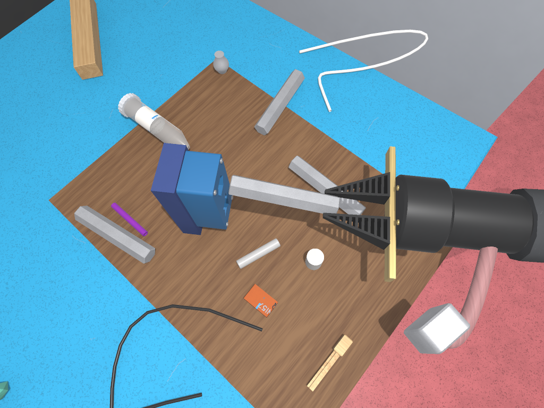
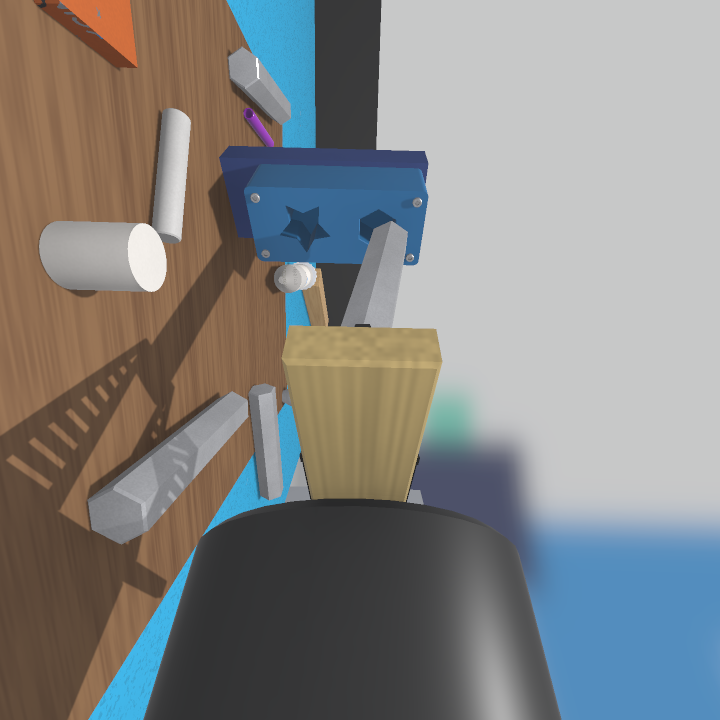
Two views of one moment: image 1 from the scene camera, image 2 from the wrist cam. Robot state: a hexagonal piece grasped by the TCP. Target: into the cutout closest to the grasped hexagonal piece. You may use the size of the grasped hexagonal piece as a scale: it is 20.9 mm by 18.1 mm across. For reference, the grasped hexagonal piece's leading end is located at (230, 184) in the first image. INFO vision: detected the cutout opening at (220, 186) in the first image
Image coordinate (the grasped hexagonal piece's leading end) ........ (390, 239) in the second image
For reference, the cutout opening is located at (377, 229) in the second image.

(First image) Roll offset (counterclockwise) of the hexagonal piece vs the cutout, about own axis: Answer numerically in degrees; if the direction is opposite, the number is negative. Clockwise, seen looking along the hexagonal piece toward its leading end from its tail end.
0
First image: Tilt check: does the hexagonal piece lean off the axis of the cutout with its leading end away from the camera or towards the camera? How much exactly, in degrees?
towards, 7 degrees
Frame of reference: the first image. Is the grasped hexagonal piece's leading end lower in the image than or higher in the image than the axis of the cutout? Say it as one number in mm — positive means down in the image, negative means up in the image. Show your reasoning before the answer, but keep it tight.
Leading end at (230, 184), cutout at (220, 186)
Gap along the axis ≈ 10.3 mm
Pushed straight in, it lands at (219, 183)
Its miss has a component of 2.7 px up in the image
Scale that way ≈ 1.04 px/mm
Offset = 2.7 / 1.04 = 2.6 mm
Answer: -2.6
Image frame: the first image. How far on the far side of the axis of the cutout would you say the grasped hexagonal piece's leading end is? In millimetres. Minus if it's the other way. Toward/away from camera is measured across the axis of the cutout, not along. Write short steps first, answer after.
The first image: leading end at (230, 184), cutout at (220, 186)
The second image: leading end at (390, 239), cutout at (377, 229)
Let g be the gap along the axis, d the offset away from the first image's camera, and s the offset downward in the first image
s ≈ -2.6 mm
In the first image it looks 8.8 mm out along the axis: 0.98 g + 0.2 d = 8.8
In the second image it looks 6.8 mm across the axis (right is positive): -0.94 d - 0.34 s = 6.8
Solving: g = 10.3 mm, d = -6.3 mm
Answer: -6.3
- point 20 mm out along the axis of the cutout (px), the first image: (241, 188)
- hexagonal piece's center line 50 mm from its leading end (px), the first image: (281, 194)
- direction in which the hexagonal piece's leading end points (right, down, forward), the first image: [-0.98, -0.20, -0.07]
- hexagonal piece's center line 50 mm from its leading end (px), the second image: (377, 290)
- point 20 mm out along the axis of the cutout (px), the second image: (377, 248)
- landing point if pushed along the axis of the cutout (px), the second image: (389, 229)
